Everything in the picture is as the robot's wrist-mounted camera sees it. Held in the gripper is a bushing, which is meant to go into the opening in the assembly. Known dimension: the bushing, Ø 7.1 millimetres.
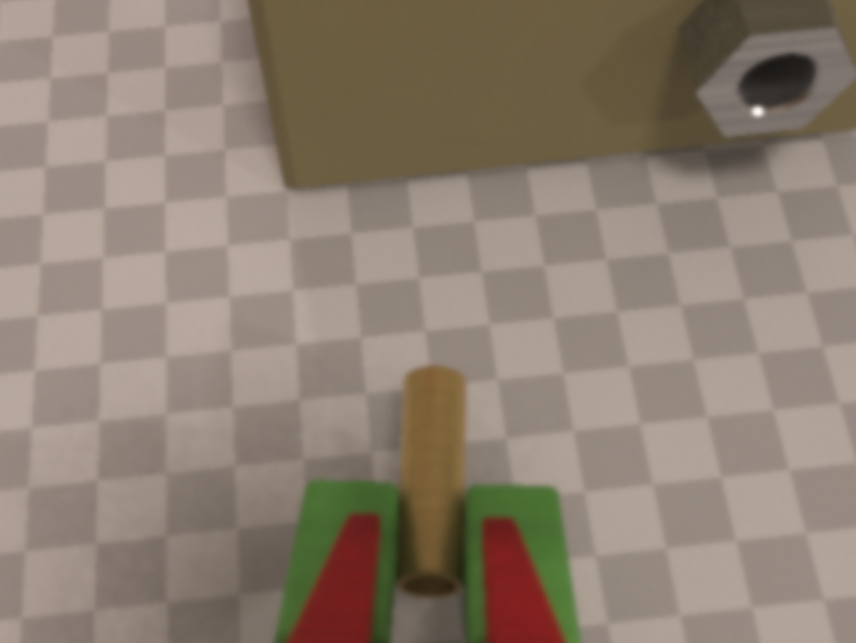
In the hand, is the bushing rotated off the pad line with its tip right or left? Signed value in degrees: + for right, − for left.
0
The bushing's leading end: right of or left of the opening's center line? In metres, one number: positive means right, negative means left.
-0.0447
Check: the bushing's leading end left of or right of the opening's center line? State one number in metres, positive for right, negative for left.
-0.0447
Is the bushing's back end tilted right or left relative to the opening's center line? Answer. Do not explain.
Left
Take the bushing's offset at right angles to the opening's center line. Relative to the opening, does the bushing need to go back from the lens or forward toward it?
Forward toward the lens, 1.7 mm.
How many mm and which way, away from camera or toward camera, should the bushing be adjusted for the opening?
1.7 mm toward the camera.
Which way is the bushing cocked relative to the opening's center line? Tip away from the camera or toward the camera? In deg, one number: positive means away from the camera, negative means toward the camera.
3
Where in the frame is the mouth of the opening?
(777, 84)
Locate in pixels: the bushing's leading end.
(435, 382)
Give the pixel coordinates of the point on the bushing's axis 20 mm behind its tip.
(430, 547)
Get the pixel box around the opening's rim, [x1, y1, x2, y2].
[738, 55, 816, 111]
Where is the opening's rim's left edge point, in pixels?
(738, 94)
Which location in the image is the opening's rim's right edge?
(817, 74)
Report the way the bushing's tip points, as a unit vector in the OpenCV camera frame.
[0.02, -0.87, 0.50]
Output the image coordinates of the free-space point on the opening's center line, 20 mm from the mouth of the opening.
(822, 223)
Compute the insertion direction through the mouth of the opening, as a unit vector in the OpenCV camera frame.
[-0.12, -0.87, 0.48]
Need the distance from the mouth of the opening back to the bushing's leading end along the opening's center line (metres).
0.0275 m
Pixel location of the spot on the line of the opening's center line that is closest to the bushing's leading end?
(841, 280)
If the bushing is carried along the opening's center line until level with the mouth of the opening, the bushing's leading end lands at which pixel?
(408, 188)
